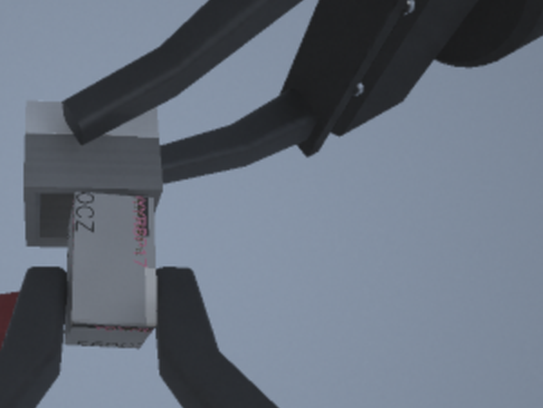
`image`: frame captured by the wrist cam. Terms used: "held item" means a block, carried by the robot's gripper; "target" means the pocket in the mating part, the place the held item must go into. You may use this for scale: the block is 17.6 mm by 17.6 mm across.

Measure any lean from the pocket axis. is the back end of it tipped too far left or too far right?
left
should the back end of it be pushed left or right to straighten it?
right
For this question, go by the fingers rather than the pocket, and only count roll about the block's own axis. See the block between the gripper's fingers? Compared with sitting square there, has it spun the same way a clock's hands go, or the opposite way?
It has spun the same way as a clock's hands, by 9°.
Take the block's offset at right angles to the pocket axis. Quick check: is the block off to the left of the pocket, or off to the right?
It's off to the right.
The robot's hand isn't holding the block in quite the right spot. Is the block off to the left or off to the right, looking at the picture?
It's off to the right.
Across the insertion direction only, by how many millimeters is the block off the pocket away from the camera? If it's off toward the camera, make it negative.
-8.6 mm
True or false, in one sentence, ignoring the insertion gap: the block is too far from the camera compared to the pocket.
False, it is not too far from the camera.
